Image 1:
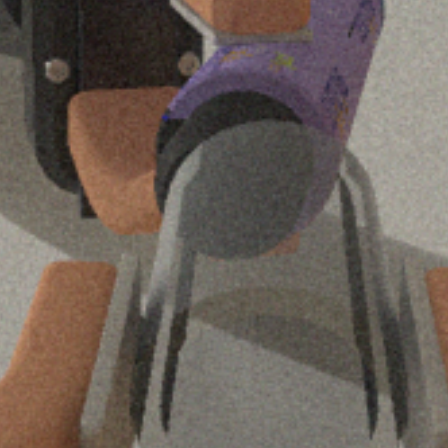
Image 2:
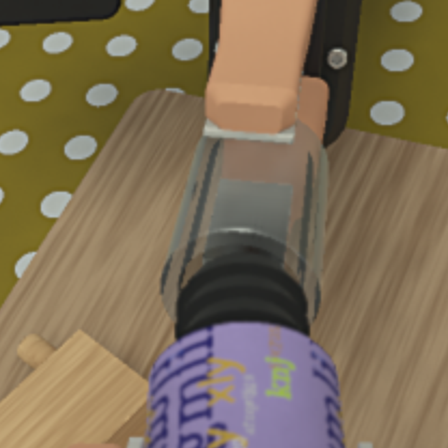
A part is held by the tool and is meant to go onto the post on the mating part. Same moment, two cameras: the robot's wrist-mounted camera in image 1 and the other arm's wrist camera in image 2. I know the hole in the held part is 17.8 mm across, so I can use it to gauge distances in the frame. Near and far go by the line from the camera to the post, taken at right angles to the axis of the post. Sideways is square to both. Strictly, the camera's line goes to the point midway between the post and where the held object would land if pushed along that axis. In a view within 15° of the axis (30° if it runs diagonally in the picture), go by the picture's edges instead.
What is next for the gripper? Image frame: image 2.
Swing the part's tail end 7 deg to the left and 8 deg toward the viewer, pivoting on its leading end. Move the part 6.2 mm toward the viewer. Then push it straight on.
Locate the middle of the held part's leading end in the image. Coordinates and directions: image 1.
x=271, y=217
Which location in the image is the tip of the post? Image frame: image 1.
x=222, y=199
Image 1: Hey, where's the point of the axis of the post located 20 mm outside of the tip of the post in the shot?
x=186, y=264
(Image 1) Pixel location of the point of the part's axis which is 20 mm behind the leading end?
x=270, y=314
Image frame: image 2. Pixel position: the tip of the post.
x=241, y=289
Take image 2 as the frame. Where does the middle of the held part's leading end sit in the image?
x=239, y=296
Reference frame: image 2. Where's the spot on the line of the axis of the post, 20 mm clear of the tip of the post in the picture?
x=238, y=192
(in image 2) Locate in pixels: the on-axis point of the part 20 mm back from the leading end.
x=252, y=217
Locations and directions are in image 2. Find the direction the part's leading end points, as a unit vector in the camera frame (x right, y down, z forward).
[-0.09, 0.62, -0.78]
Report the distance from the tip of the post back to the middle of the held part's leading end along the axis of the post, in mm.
4.8
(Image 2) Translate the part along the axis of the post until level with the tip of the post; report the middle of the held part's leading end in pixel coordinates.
x=240, y=321
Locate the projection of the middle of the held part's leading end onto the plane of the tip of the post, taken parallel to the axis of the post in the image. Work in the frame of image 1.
x=277, y=203
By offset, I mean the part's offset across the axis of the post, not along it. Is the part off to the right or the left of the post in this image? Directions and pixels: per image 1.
The right
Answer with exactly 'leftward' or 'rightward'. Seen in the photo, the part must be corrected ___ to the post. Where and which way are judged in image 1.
leftward
